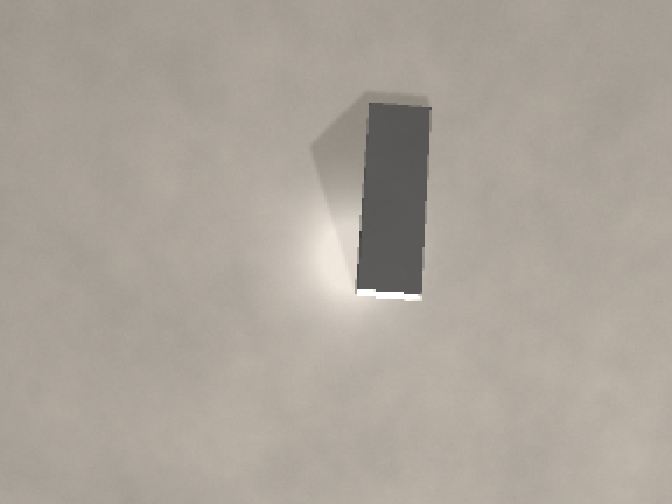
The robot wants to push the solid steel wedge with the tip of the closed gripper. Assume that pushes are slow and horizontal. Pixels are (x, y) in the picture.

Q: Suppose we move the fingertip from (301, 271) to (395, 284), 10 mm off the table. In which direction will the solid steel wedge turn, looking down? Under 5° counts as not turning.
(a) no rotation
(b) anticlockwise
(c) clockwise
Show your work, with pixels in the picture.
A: In the picture, it goes mostly right.
The center of mass is at (391, 229).
The push's line passes below the center of mass.
Pushing right, below the center of mass, turns it counterclockwise.
Answer: b
